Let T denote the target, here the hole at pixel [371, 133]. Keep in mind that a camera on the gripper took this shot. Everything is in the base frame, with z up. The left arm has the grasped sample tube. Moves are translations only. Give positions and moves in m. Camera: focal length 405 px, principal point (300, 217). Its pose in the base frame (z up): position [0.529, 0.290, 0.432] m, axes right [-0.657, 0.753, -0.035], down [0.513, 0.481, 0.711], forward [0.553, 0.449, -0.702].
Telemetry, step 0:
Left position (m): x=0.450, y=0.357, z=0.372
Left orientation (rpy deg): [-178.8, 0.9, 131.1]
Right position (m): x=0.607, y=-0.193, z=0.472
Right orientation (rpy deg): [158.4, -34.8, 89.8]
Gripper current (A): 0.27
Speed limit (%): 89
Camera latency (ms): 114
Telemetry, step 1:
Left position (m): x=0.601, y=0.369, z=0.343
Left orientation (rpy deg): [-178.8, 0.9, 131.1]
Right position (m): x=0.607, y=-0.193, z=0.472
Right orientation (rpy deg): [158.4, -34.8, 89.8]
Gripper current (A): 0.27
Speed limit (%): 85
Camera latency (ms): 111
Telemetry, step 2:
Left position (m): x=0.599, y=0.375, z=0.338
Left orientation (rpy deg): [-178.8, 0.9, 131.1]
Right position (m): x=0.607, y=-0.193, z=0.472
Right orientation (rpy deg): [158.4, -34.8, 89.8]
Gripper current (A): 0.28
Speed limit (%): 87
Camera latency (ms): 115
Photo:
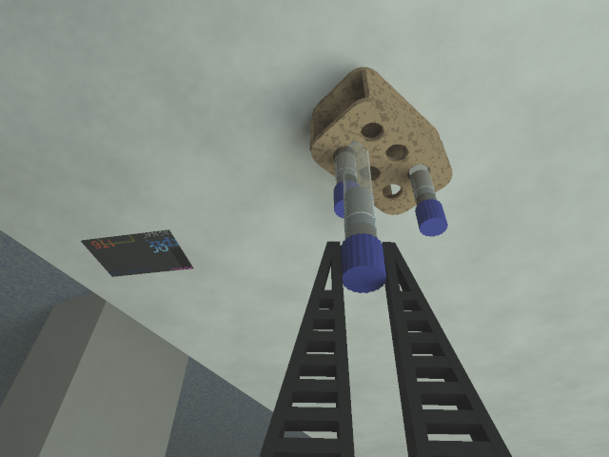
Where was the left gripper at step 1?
x=0.601, y=0.369, z=0.343
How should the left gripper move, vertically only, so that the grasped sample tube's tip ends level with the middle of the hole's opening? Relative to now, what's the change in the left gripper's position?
x=0.000, y=0.000, z=-0.033
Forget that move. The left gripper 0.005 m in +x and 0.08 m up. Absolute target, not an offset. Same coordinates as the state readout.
x=0.604, y=0.375, z=0.418
